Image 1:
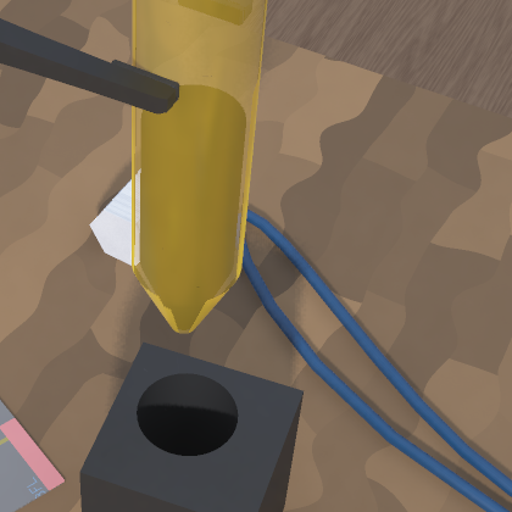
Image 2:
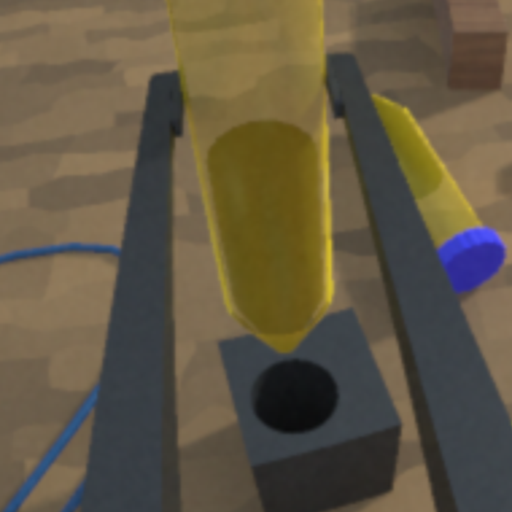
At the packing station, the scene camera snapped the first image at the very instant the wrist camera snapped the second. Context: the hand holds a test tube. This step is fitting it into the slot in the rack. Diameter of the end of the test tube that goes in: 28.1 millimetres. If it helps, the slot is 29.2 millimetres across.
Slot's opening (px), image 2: [294, 395]

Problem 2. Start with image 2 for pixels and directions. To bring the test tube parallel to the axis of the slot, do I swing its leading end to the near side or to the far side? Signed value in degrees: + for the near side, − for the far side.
0
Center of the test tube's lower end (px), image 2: [284, 342]
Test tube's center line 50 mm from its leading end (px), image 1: [190, 191]
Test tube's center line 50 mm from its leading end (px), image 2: [270, 228]
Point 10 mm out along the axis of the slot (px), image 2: [292, 381]
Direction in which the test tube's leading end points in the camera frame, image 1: [0.03, 0.66, 0.75]
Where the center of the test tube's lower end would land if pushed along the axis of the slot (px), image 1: [179, 407]

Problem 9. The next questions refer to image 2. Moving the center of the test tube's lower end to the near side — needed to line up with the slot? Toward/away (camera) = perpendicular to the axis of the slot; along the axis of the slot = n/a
No

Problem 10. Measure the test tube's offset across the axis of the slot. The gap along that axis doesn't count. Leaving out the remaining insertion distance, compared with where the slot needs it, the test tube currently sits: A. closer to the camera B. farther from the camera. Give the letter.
A
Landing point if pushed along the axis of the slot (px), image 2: [292, 404]
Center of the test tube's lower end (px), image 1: [183, 323]
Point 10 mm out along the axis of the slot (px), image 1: [188, 393]
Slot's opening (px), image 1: [187, 413]

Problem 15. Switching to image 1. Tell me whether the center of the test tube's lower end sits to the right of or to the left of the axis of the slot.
Left
